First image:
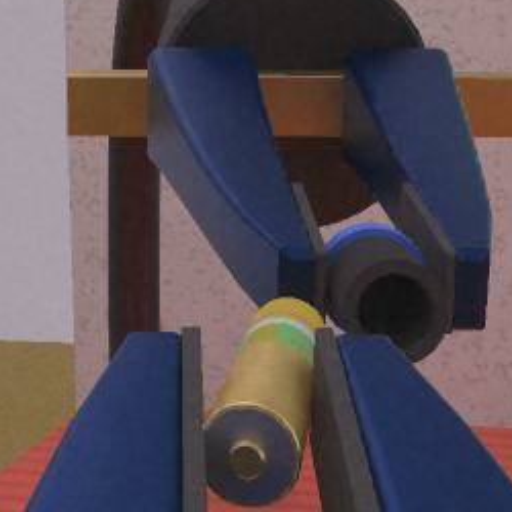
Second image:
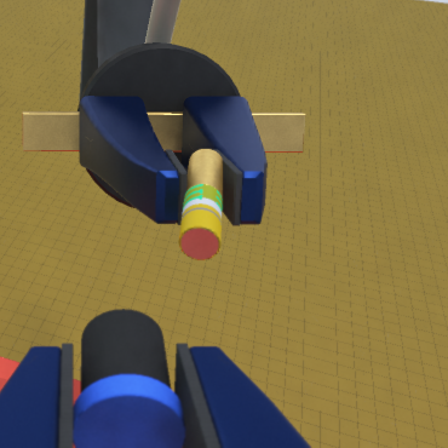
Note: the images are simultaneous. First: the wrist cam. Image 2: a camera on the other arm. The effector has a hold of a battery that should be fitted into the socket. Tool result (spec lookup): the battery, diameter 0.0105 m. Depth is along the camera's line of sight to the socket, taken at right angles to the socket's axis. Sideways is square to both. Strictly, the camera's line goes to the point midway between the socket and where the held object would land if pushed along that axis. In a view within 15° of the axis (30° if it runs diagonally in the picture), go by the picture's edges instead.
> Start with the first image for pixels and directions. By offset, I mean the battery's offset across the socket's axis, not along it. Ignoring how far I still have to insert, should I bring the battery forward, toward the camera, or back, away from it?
I should bring it back.

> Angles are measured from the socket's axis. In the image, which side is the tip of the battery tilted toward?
Right

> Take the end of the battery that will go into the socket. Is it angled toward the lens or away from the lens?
Away from the lens

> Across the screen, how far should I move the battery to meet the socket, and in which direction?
15.6 mm to the right

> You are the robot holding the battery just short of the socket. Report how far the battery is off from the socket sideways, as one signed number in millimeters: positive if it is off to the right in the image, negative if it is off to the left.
-15.6 mm

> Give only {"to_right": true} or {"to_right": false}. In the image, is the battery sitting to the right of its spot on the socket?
{"to_right": false}
